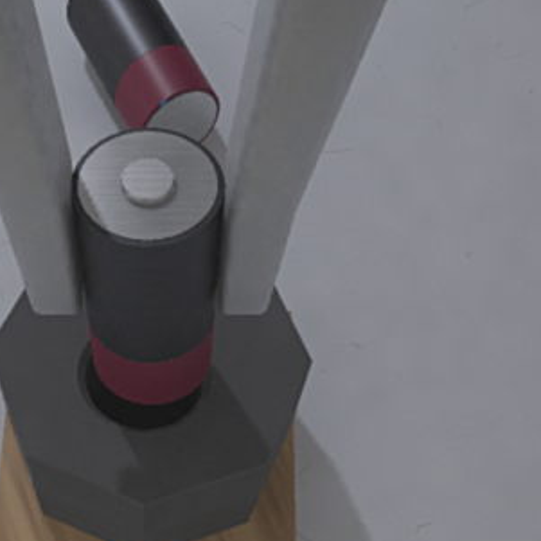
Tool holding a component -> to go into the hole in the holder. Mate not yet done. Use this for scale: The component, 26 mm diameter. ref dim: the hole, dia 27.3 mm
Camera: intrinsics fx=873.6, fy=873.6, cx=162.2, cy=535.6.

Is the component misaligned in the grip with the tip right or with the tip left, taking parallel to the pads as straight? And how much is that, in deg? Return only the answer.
0°
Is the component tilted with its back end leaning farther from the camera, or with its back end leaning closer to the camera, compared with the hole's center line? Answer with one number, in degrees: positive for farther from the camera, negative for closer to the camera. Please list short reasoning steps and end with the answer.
If it were straight, the component would be seen about 32° from end-on
It's seen about 34° from end-on
Its back end leans 34 - 32 = 2° farther from the camera, so its tip points closer to the camera
Answer: +2
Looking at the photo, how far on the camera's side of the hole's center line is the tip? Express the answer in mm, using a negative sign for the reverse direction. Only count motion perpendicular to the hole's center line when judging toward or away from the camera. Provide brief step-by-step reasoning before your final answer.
Tip at (152, 354), hole at (145, 372)
Gap along the axis ≈ 6.7 mm
Pushed straight in, it lands at (152, 370)
Its miss has a component of 2.4 px farther from the camera
Scale that way ≈ 3.83 px/mm
Offset = 2.4 / 3.83 = 0.6 mm
Answer: -0.6
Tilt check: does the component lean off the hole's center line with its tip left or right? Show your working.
Tip at (152, 354)
50 mm back along its center line: (147, 183)
If it were straight, that would be at (155, 189)
The difference has a component of 8.0 px left
At about 5.99 px/mm, that's 8.0 / 5.99 = 1.3 mm
Its back end leans asin(1.3 / 50) = 1° that way, so its tip points right
Answer: right
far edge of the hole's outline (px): (145, 321)
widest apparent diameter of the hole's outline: 120 px
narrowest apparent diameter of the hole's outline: 104 px
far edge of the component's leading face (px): (153, 305)
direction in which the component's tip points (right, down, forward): [0.01, 0.38, 0.93]
